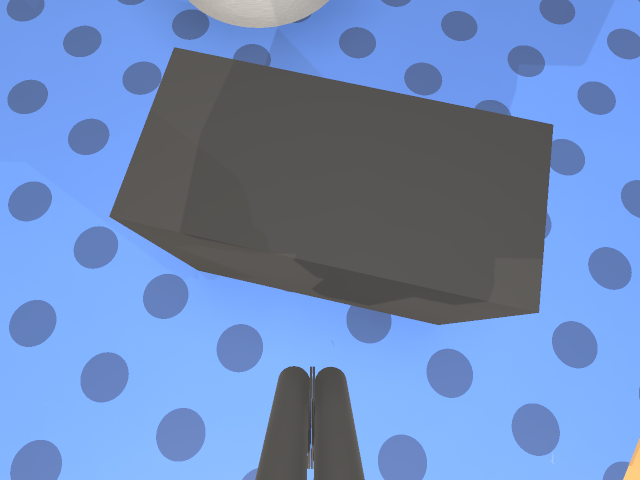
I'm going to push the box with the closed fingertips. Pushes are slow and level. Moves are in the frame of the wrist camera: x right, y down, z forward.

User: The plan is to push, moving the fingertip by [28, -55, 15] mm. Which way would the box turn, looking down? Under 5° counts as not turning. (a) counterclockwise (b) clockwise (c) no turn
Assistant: a

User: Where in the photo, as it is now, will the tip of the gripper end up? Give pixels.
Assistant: [380, 251]

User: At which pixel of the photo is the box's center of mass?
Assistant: [333, 214]

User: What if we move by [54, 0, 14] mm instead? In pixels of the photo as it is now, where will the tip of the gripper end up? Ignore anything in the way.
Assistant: [441, 381]
